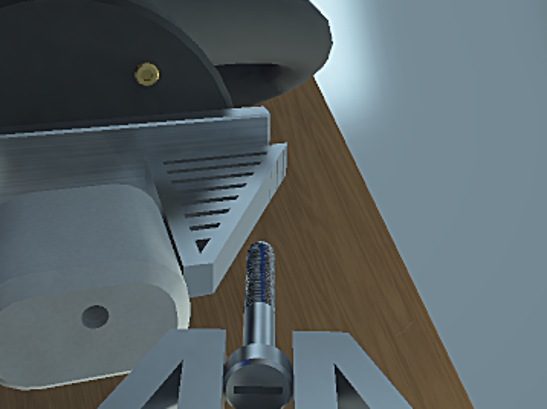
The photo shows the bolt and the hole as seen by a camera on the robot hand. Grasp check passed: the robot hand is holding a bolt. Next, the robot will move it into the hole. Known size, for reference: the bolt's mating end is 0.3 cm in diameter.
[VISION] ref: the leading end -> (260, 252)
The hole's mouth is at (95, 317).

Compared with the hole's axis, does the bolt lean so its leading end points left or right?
Right
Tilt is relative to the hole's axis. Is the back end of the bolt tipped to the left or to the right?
left
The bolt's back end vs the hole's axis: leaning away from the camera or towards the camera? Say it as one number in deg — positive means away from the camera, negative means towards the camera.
-5
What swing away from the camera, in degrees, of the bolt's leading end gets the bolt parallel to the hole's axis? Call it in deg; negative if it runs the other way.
-5
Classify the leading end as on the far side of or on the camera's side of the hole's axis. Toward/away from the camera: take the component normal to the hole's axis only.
Camera's side
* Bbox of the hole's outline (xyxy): [81, 305, 108, 328]
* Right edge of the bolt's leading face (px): (273, 250)
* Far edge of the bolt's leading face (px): (263, 264)
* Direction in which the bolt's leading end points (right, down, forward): [0.01, -0.31, 0.95]
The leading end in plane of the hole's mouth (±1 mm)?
No
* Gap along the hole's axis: 20.2 mm
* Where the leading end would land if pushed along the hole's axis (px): (217, 178)
